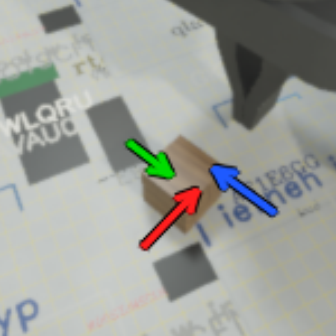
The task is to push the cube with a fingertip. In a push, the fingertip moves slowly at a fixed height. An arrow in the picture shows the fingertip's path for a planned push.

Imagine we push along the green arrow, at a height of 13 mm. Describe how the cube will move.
It slides along with almost no turn.
